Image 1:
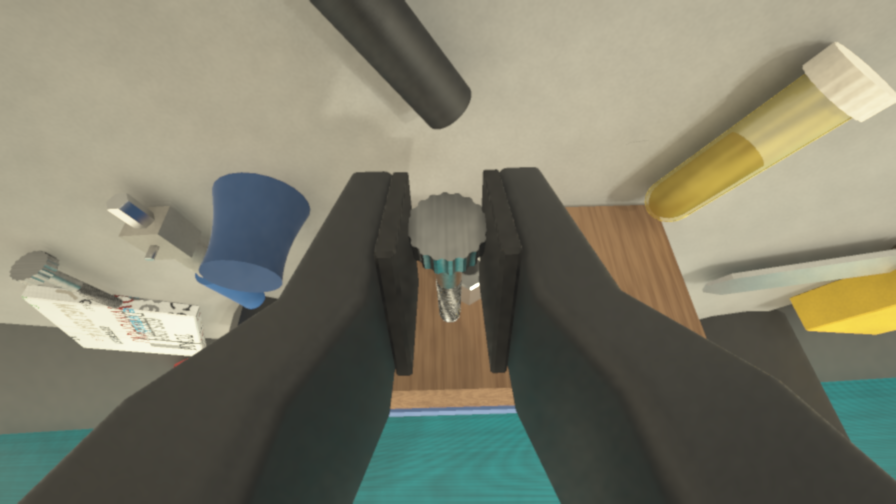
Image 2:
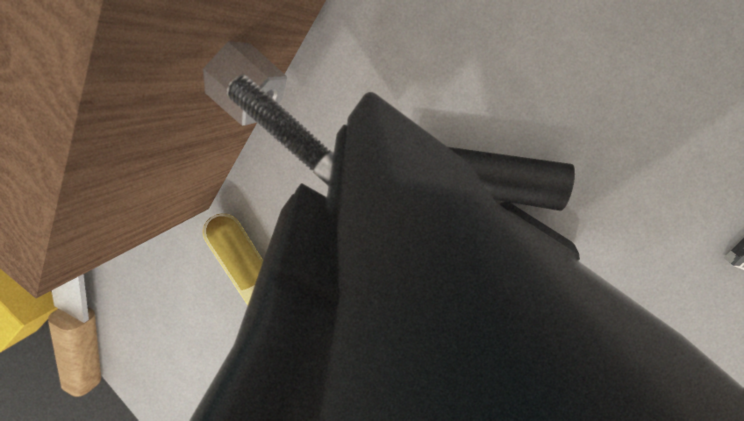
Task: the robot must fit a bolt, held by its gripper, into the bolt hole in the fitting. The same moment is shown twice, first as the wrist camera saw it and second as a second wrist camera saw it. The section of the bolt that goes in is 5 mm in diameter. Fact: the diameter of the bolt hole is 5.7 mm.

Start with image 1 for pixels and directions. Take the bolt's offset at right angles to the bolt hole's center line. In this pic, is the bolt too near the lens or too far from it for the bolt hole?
Too near
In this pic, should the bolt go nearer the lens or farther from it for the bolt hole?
Farther
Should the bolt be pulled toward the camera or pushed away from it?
pushed
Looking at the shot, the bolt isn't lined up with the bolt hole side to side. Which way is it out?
Left
